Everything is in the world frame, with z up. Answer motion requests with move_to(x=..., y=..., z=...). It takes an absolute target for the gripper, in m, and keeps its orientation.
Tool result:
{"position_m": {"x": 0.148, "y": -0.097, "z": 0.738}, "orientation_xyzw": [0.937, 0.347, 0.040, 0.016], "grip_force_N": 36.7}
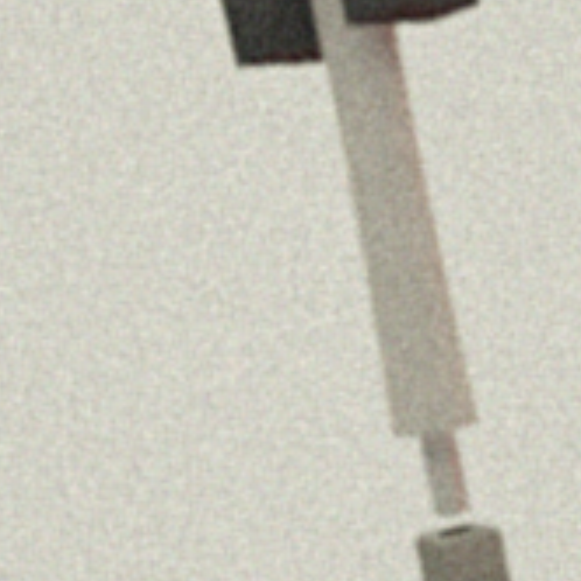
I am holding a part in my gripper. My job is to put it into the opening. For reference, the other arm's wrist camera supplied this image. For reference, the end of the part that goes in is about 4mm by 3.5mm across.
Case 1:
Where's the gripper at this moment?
{"x": 0.148, "y": -0.097, "z": 0.738}
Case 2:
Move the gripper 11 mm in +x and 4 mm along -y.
move_to(x=0.159, y=-0.101, z=0.738)
